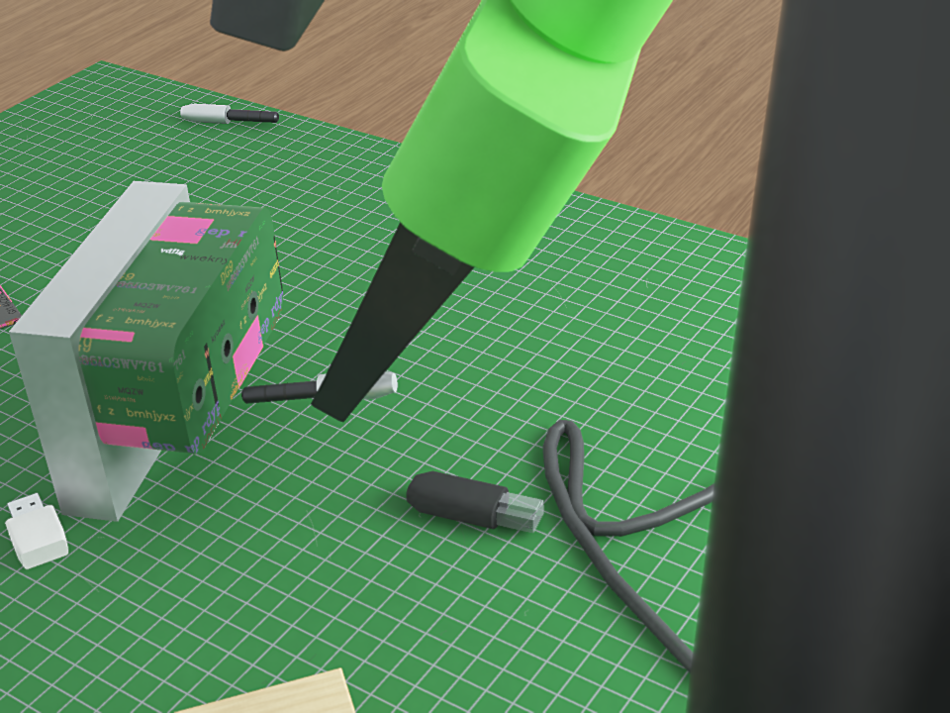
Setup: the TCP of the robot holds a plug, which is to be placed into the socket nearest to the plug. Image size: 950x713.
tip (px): (243, 395)
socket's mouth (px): (198, 394)
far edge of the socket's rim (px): (202, 394)
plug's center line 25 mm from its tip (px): (308, 389)
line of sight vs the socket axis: 68°
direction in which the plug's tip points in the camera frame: [-0.97, 0.09, 0.22]
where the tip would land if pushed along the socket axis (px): (200, 391)
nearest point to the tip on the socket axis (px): (242, 399)
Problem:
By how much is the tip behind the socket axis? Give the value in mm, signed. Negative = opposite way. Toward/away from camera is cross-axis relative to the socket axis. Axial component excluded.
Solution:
1
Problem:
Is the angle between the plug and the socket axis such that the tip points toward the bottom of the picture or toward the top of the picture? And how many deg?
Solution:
10° down
